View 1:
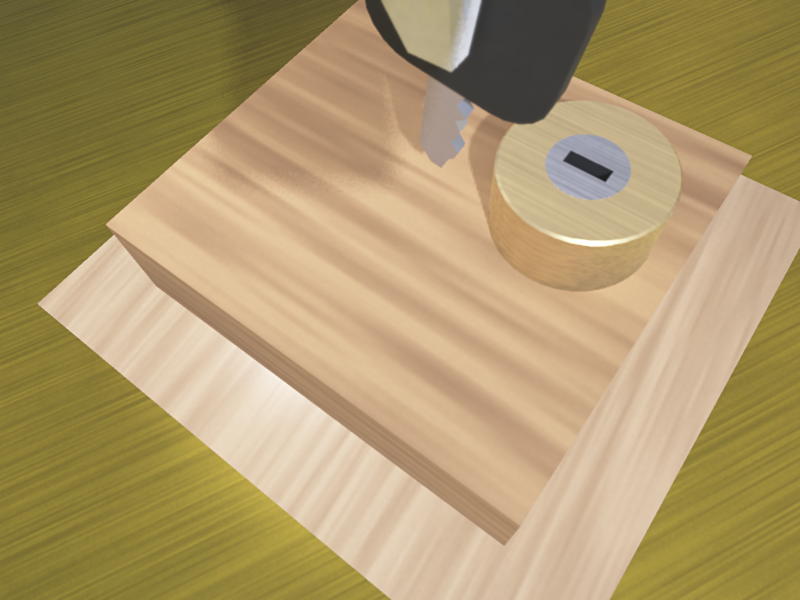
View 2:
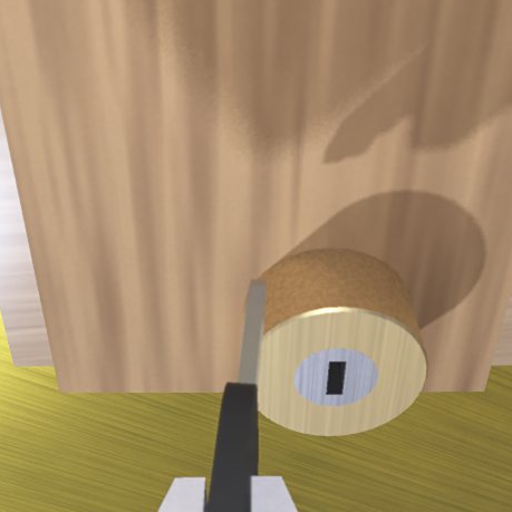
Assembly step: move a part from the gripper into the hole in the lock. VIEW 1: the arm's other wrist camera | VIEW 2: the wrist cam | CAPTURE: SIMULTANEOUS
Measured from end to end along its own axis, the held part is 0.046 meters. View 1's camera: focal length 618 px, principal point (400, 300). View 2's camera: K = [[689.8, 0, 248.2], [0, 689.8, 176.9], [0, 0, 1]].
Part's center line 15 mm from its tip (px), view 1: (450, 101)
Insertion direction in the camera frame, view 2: [-0.01, -0.53, 0.85]
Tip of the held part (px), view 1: (439, 159)
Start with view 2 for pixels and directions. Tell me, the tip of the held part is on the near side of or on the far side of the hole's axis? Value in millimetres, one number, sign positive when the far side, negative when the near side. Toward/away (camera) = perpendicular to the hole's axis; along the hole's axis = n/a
-20.4
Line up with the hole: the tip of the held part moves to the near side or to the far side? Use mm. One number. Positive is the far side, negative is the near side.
20.4
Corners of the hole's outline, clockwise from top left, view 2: (328, 361), (346, 361), (342, 394), (325, 394)
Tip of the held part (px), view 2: (259, 284)
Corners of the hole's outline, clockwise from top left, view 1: (570, 150), (613, 171), (605, 182), (562, 161)
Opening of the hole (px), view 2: (335, 378)
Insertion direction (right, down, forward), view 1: [0.05, 0.47, 0.88]
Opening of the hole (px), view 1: (587, 166)
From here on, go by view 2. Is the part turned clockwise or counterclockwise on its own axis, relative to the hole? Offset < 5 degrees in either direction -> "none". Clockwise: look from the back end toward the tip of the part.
none
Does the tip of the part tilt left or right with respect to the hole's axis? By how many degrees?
Right, 6.9 degrees
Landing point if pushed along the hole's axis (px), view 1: (439, 161)
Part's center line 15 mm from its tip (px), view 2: (248, 382)
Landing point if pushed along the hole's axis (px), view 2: (258, 282)
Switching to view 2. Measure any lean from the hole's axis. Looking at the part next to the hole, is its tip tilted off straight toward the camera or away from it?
Its tip is tilted off toward the camera.
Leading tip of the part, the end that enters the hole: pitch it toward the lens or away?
Away
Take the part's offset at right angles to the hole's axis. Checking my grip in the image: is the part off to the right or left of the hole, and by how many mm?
Left, 9.7 mm
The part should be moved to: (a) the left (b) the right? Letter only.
b
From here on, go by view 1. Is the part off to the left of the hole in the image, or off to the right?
It's off to the left.
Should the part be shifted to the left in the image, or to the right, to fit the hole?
It should be shifted to the right.
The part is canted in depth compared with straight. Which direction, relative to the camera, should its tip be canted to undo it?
Toward the camera
